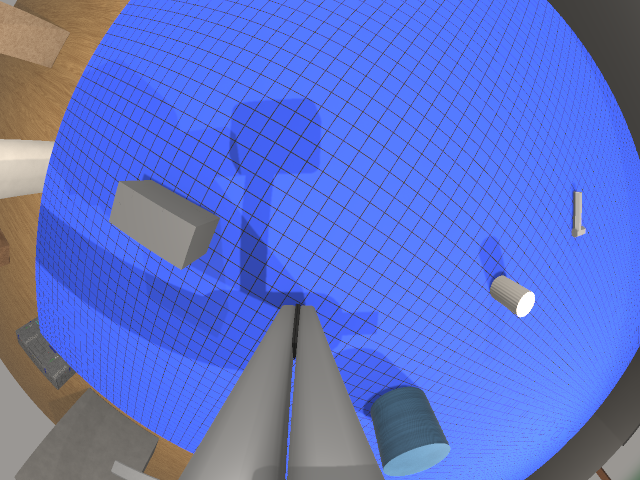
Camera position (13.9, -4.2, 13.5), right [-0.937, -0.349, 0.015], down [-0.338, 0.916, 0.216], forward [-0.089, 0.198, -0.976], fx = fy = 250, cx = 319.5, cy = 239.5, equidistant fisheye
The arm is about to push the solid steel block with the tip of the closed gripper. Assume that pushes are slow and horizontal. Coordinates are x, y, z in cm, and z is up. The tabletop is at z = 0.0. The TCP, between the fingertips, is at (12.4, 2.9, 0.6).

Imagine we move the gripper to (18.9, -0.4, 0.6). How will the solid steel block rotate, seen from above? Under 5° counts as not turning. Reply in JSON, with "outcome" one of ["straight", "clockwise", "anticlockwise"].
{"outcome": "anticlockwise"}

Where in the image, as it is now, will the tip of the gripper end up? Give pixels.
(207, 221)

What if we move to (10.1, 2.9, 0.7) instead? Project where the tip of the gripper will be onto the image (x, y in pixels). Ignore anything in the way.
(336, 324)

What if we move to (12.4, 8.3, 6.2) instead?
(260, 441)

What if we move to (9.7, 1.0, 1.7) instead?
(357, 308)
